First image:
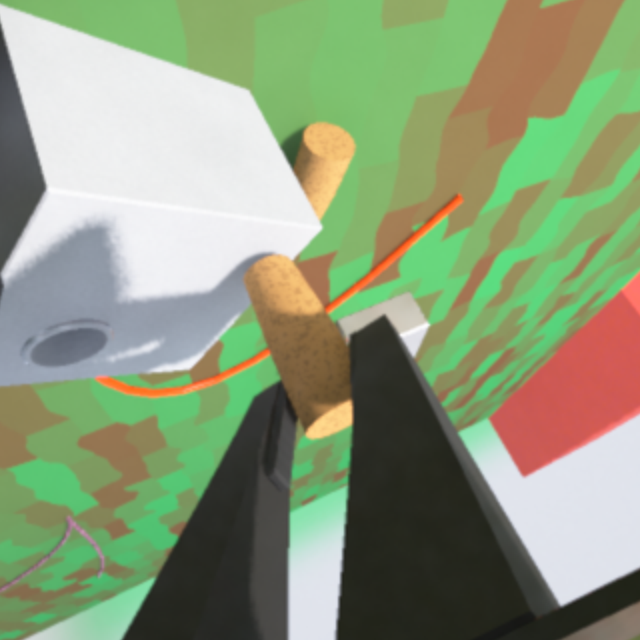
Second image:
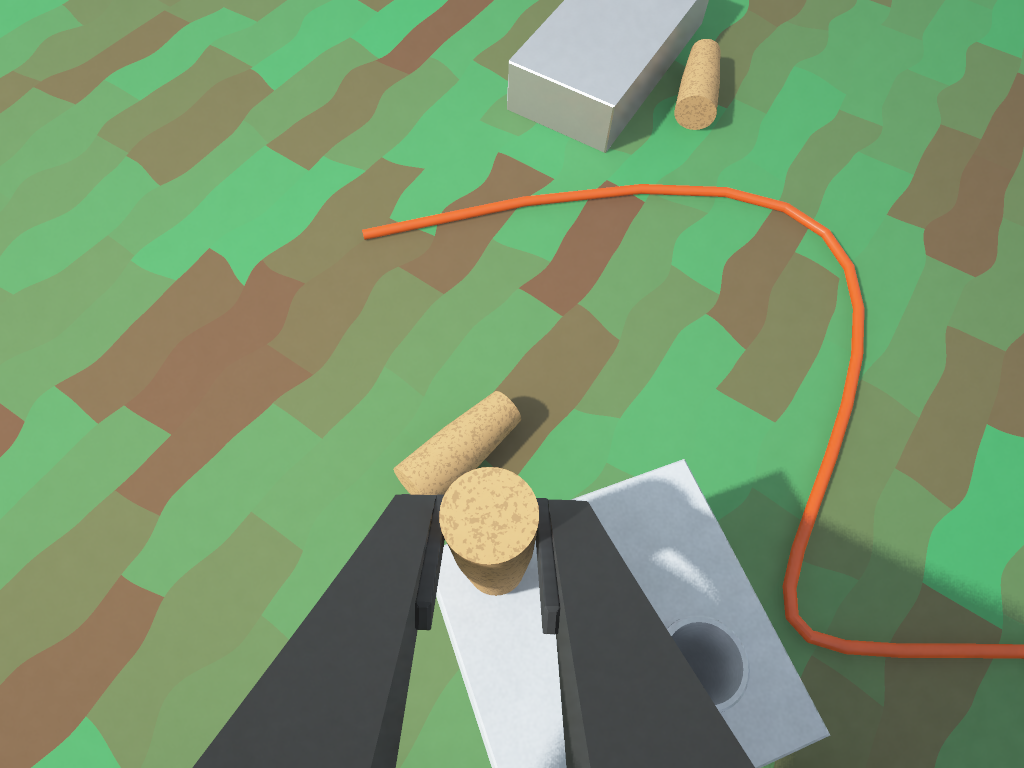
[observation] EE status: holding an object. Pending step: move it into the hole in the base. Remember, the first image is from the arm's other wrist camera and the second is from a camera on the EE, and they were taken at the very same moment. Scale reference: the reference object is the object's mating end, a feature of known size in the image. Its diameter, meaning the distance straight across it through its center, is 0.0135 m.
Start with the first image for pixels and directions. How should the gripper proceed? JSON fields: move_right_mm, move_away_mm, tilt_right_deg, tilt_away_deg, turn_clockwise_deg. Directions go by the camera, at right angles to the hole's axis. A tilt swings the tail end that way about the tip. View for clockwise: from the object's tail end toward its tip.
{"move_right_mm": -40.3, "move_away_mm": 5.6, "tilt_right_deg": -2, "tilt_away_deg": 3, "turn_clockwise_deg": 0}
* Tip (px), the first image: (267, 271)
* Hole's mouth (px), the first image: (70, 347)
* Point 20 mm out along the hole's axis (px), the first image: (95, 443)
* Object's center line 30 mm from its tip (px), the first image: (333, 399)
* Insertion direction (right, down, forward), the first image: [-0.42, -0.79, 0.44]
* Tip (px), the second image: (496, 566)
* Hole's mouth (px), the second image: (704, 662)
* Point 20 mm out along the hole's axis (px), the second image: (740, 645)
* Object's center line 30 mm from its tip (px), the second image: (490, 521)
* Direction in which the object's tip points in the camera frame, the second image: [0.01, 0.45, 0.89]
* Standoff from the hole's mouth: 2 mm
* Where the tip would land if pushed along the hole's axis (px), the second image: (495, 568)
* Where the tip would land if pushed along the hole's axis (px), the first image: (264, 264)
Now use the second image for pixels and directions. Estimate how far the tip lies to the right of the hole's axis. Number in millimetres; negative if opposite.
-37
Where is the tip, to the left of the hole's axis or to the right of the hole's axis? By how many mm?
Left, 37 mm
